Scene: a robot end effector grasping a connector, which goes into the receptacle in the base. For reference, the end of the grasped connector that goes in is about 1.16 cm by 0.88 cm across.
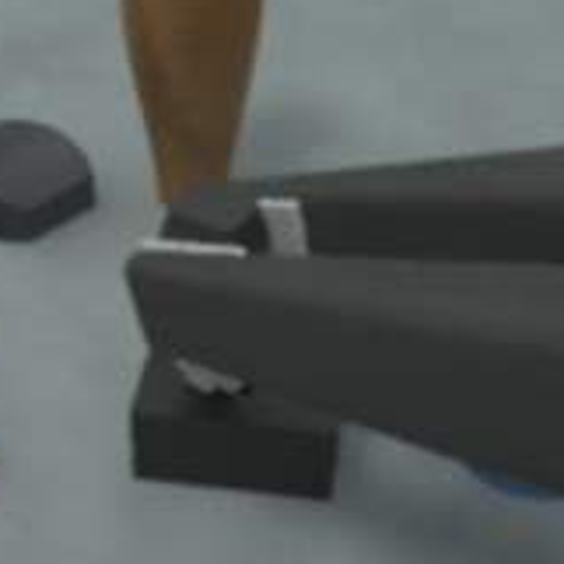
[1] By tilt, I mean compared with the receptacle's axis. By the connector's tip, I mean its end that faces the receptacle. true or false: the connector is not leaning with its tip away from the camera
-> false

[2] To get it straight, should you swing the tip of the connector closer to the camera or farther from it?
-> closer

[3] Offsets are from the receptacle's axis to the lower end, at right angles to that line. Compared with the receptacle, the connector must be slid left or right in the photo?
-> Right

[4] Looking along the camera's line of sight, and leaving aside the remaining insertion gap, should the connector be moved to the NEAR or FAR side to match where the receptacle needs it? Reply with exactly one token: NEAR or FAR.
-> FAR

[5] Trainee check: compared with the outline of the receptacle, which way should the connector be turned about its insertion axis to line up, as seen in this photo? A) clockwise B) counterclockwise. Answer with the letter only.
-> B
